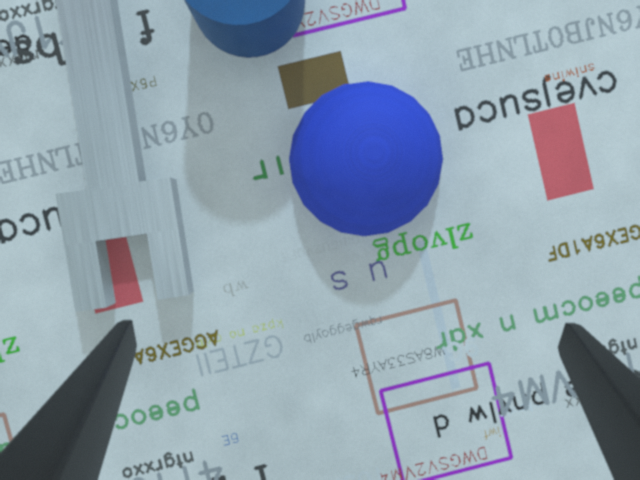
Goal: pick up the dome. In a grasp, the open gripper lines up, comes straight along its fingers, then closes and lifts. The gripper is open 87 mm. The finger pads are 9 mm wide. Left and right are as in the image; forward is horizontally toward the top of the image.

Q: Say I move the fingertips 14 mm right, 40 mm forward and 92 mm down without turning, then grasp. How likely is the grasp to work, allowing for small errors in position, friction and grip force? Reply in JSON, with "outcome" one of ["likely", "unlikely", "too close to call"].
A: {"outcome": "unlikely"}

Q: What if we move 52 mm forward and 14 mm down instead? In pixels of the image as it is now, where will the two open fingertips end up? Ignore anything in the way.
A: (150, 88) and (540, 95)

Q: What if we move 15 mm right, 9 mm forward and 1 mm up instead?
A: (208, 286) and (636, 290)

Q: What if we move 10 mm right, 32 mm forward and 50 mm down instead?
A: (219, 184) and (523, 188)

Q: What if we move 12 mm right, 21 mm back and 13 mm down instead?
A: (206, 413) and (585, 414)

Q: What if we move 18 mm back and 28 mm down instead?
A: (167, 381) and (512, 382)

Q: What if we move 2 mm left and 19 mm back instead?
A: (126, 424) and (550, 424)
